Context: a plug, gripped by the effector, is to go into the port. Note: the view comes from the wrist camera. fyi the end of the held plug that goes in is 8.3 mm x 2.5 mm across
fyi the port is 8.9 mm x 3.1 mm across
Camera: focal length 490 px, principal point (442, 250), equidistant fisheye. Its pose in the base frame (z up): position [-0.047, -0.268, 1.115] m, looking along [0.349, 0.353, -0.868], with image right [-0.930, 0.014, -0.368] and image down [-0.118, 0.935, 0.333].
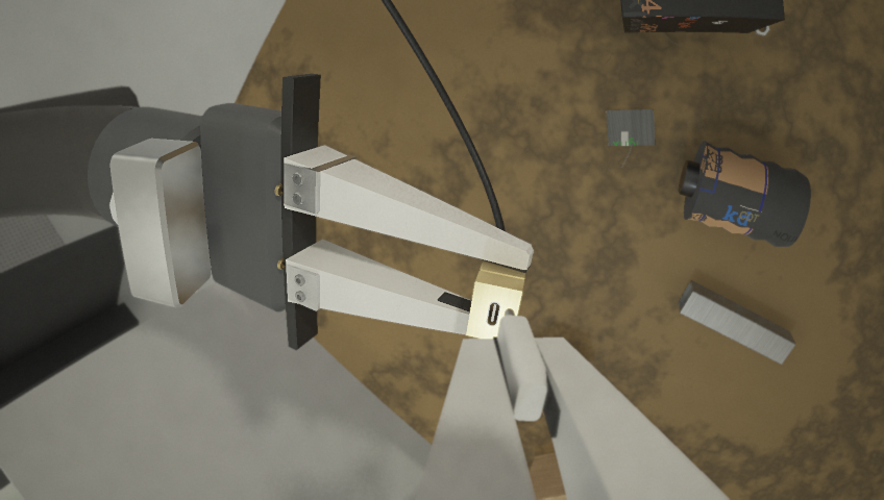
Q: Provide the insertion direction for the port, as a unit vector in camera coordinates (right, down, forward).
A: [0.23, -0.40, 0.88]
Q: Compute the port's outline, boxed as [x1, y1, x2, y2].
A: [487, 302, 499, 325]
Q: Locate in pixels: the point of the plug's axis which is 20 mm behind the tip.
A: (518, 361)
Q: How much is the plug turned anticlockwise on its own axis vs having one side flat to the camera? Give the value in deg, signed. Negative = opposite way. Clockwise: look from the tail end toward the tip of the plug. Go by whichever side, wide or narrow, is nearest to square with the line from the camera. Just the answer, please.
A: -24
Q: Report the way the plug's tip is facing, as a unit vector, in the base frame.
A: [0.37, 0.07, -0.93]
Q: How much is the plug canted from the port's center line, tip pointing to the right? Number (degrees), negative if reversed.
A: -12
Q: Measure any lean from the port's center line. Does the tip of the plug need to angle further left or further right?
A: Further right
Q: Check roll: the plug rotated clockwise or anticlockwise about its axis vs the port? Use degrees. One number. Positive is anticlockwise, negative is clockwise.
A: 1
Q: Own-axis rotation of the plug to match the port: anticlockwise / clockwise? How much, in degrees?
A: 1 degree clockwise
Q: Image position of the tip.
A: (507, 322)
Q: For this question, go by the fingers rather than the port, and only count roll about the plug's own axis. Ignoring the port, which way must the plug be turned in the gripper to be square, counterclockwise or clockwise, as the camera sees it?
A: It must be turned counterclockwise in the gripper.
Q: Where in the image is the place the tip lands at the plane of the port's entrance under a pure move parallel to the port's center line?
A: (518, 270)
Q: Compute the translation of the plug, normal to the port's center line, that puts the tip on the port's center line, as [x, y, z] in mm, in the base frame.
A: [7.7, 16.6, 0.0]
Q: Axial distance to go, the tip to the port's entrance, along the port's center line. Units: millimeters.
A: 30.3 mm
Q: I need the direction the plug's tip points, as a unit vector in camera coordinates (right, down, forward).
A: [0.00, -0.29, 0.96]
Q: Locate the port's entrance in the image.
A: (493, 314)
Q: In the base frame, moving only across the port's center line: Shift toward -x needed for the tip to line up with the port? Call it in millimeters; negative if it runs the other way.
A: -7.7
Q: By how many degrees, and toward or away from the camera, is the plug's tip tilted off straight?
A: 10 degrees, away from the camera.
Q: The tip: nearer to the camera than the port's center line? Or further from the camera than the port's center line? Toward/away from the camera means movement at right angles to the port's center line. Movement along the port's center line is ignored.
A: Nearer
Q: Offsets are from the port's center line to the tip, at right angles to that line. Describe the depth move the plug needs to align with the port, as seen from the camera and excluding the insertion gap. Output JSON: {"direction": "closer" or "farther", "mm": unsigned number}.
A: {"direction": "farther", "mm": 17.8}
